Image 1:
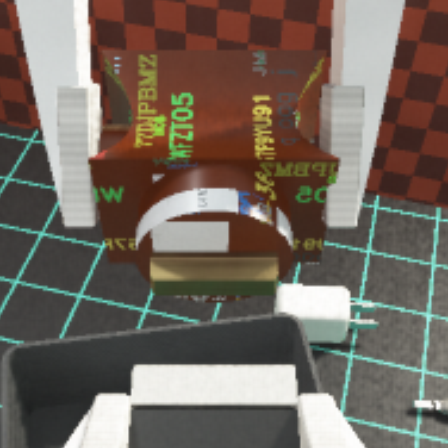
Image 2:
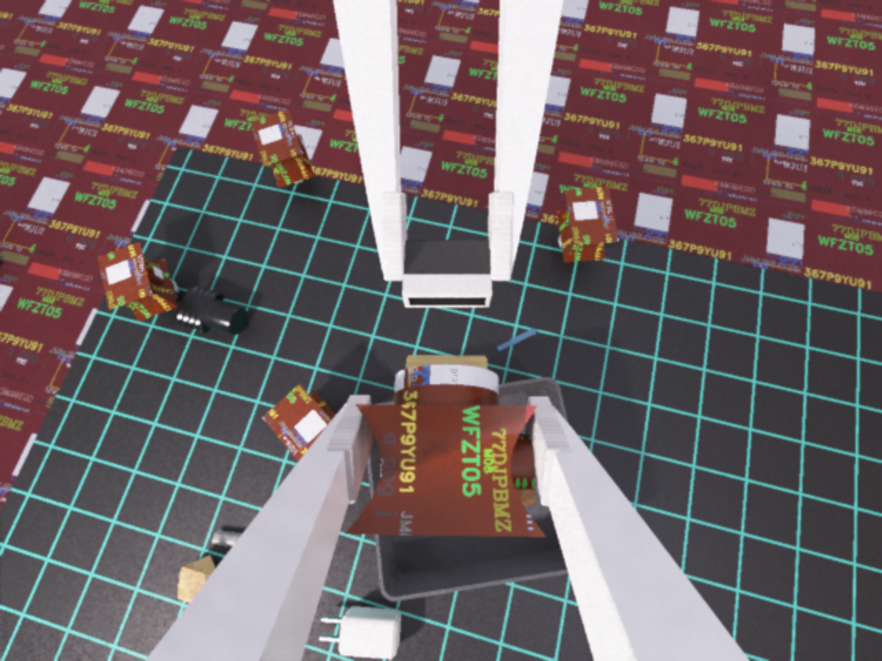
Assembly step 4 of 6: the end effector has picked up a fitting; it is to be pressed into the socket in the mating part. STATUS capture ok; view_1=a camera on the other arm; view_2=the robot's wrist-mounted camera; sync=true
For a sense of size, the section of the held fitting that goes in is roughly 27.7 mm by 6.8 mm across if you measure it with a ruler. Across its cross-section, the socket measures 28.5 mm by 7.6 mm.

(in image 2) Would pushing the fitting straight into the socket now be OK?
Yes. It's lined up and straight, so push it straight in.
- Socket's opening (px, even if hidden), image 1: (214, 377)
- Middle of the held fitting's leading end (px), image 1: (214, 287)
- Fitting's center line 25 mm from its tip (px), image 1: (214, 199)
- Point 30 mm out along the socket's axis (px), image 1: (214, 257)
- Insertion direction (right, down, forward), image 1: [0.00, 0.84, -0.54]
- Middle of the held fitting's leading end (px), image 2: (446, 358)
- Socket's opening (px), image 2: (447, 301)
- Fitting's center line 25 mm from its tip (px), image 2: (446, 430)
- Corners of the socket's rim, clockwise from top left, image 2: (407, 297), (486, 297), (484, 305), (409, 305)
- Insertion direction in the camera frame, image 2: [0.01, -0.94, 0.35]
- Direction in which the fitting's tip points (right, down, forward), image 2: [0.01, -0.94, 0.35]
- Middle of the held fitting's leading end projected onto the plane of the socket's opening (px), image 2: (447, 301)
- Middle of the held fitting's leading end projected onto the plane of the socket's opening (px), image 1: (214, 377)
